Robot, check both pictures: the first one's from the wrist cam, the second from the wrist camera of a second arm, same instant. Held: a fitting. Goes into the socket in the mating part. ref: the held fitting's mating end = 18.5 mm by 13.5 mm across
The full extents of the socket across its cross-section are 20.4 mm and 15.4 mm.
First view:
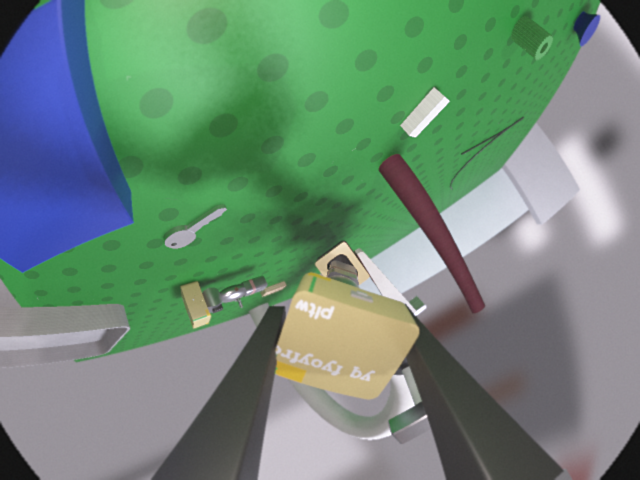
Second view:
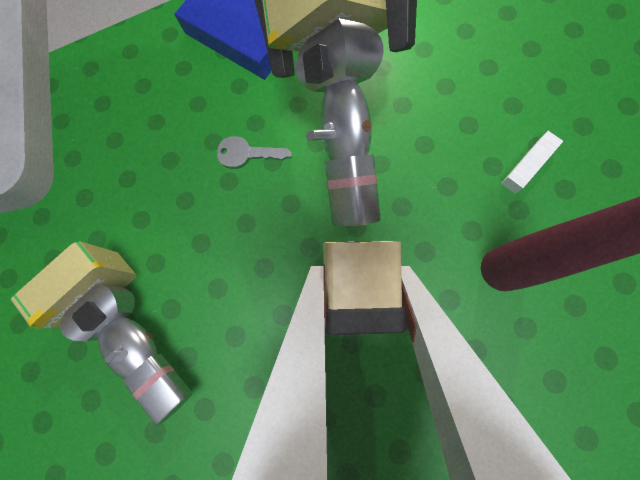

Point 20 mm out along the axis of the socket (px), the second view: x=357, y=191

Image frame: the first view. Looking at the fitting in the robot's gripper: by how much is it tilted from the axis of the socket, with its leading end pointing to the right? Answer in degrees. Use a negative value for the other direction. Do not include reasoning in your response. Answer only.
1

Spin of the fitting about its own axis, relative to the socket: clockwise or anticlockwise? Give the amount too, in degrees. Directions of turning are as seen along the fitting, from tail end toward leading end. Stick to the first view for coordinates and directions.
Anticlockwise, 34°
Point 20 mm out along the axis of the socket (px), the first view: x=343, y=274
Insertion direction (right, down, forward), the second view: [0.02, 1.00, 0.00]
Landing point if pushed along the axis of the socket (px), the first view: x=341, y=270
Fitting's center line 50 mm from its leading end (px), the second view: x=341, y=93

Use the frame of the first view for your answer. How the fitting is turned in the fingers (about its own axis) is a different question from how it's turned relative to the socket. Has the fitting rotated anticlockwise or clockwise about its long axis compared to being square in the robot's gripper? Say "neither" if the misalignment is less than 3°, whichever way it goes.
Clockwise

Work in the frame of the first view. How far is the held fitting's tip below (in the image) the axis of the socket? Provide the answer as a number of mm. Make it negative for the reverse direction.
0
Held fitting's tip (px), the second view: x=356, y=223
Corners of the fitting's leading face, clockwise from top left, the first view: x=332, y=259, x=356, y=267, x=350, y=284, x=326, y=276
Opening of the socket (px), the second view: x=358, y=241

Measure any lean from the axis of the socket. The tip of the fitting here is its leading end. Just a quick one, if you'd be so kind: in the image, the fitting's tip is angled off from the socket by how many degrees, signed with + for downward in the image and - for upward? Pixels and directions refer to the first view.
-10°

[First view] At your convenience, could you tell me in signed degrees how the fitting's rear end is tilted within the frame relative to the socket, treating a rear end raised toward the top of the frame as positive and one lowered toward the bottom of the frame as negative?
-10°
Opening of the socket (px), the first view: x=342, y=270

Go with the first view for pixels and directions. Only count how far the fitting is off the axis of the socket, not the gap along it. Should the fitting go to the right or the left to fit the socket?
It should go to the right.

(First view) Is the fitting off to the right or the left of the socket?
It's off to the left.
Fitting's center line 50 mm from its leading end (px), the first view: x=341, y=303
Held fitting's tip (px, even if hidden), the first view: x=341, y=271
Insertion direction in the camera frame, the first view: [0.08, 0.00, 1.00]
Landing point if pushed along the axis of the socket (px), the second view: x=356, y=241

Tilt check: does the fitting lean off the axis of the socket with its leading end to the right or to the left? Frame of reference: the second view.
Right

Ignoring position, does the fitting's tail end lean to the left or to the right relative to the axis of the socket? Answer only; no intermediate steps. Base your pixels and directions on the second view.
Left

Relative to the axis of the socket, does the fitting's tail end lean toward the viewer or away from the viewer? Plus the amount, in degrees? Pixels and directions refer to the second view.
Toward, 9°

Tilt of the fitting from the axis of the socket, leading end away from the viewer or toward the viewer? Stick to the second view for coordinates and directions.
Away
